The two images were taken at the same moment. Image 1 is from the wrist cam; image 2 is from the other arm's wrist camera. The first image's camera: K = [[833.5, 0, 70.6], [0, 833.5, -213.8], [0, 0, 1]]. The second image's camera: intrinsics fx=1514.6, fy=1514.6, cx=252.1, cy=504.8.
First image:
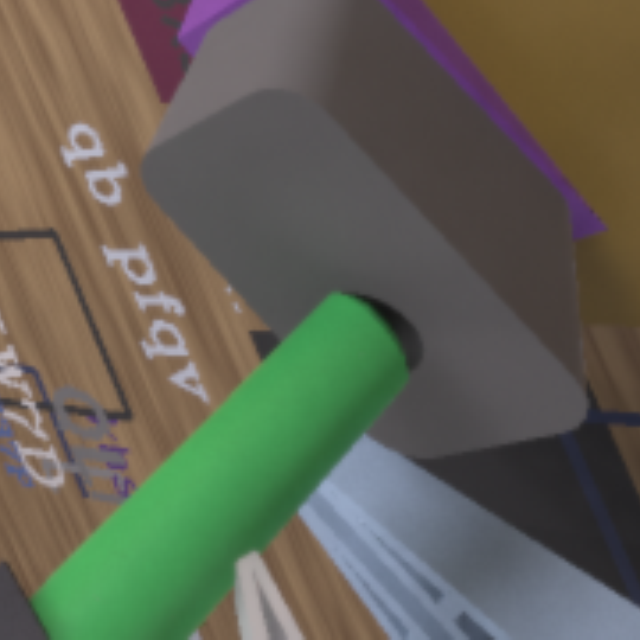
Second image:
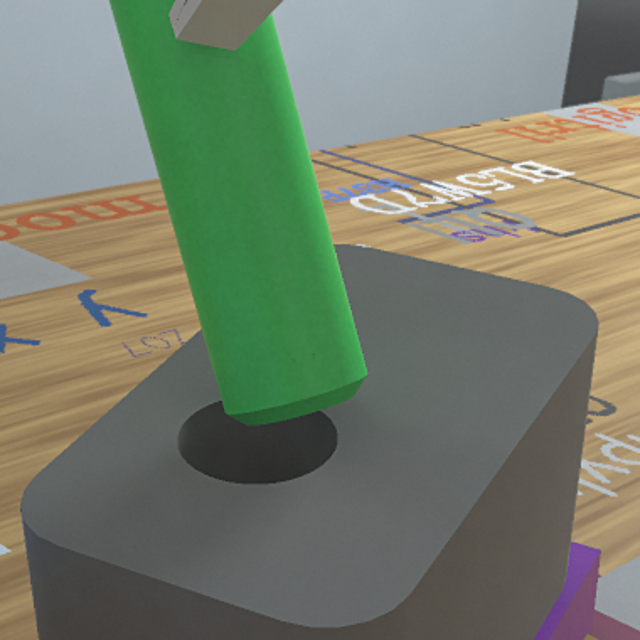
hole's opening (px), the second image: (257, 437)

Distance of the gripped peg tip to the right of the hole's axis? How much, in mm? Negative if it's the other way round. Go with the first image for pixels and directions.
+0.5

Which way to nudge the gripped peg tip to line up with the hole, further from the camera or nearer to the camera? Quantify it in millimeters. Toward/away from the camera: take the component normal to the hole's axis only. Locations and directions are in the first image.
5.2 mm further

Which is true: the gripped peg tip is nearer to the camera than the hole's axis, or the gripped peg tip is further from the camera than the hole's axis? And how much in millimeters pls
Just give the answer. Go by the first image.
5.2 mm nearer
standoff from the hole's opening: 3.5 mm
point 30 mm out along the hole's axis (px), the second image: (251, 207)
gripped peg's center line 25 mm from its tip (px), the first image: (281, 430)
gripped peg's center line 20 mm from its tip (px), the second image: (255, 244)
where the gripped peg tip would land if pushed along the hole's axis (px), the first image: (374, 315)
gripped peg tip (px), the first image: (372, 332)

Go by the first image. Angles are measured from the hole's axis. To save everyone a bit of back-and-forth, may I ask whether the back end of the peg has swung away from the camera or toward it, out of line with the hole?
Away

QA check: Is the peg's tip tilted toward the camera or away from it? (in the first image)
The tip is tilted 9° toward the camera.
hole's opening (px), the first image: (369, 334)
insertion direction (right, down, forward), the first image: [0.43, -0.33, 0.84]
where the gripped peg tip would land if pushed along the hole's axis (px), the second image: (300, 433)

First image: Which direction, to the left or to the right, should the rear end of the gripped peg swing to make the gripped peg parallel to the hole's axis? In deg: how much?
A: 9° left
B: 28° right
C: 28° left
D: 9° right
B

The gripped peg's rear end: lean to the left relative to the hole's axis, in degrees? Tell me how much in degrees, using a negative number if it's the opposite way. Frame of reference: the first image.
+28
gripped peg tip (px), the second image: (300, 409)

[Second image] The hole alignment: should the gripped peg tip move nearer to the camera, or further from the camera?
nearer

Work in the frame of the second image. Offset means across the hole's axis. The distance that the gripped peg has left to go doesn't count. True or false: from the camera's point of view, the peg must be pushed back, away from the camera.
False
